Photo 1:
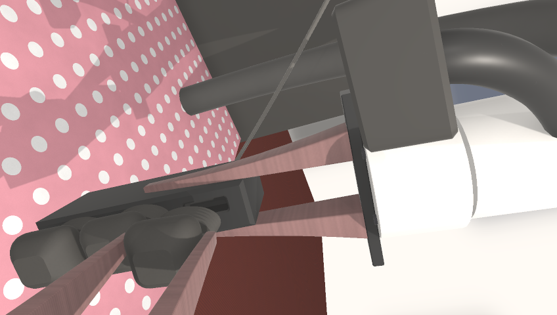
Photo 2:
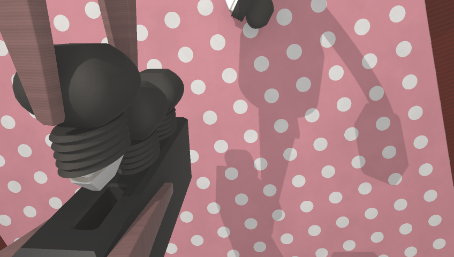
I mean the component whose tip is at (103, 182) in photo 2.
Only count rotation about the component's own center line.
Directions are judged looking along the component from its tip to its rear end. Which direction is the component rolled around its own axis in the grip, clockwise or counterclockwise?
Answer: clockwise
